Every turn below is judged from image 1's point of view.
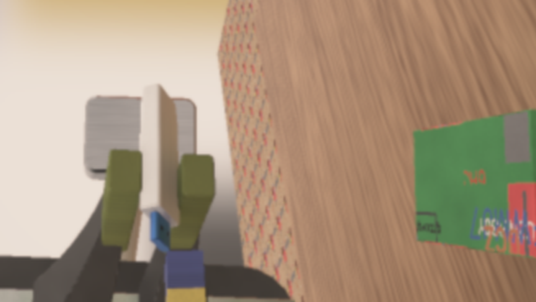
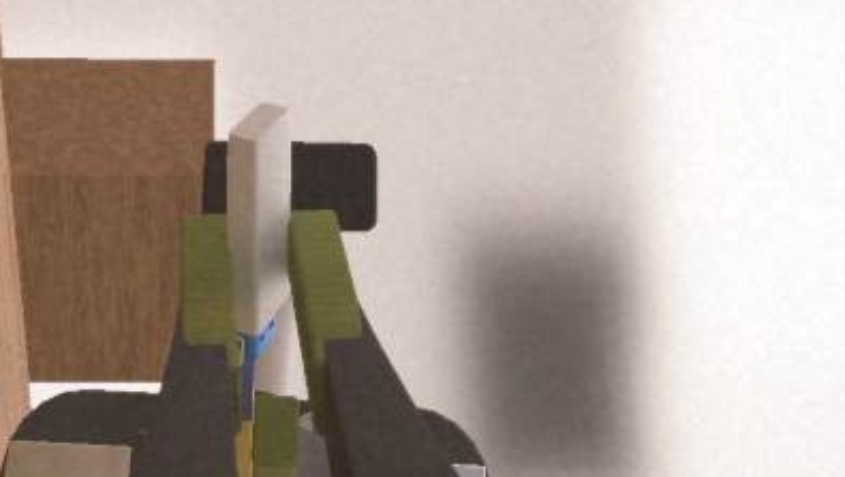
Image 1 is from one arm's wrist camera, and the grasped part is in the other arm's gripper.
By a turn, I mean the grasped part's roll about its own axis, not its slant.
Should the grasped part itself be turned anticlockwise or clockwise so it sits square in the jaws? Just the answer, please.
Clockwise
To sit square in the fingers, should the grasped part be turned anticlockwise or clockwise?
Clockwise
